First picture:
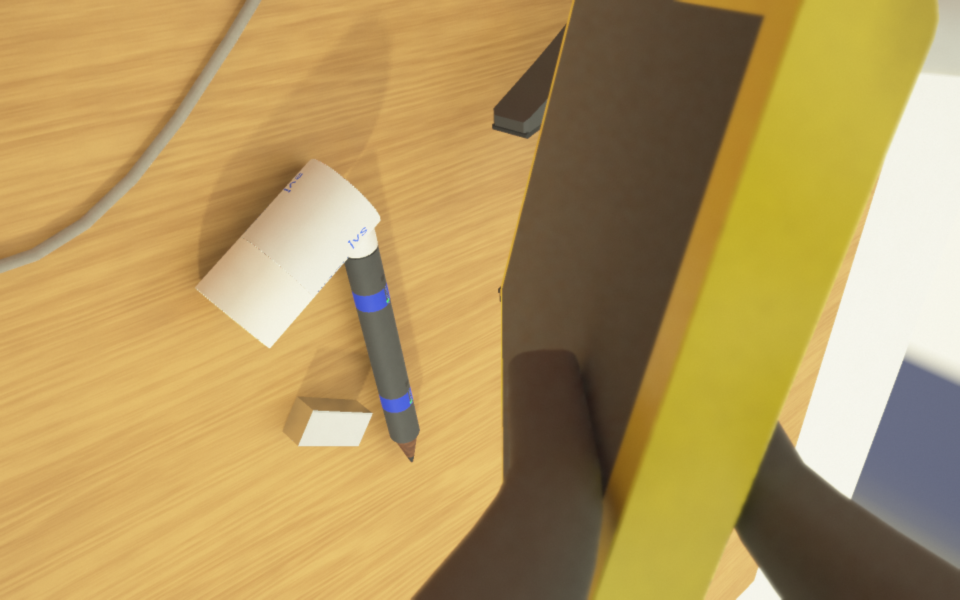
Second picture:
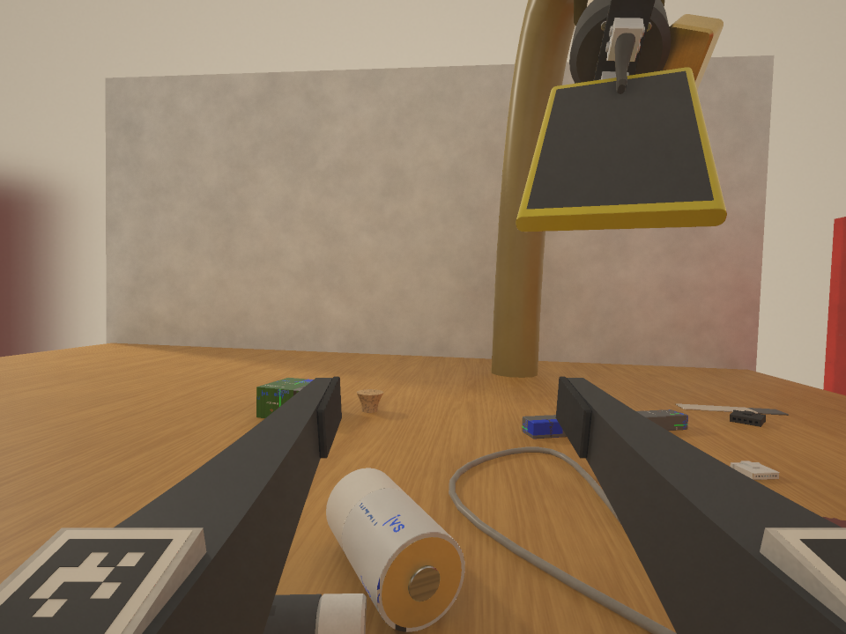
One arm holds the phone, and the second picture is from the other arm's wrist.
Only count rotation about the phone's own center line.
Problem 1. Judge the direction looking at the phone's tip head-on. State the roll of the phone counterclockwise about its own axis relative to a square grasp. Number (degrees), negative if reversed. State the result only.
12
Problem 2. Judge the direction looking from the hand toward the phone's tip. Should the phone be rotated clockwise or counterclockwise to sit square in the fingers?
counterclockwise
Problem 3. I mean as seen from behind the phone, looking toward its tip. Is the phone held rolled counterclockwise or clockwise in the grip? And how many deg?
12 deg clockwise
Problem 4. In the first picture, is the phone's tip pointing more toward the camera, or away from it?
away
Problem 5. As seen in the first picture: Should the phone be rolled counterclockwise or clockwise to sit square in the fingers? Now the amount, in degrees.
12 deg counterclockwise
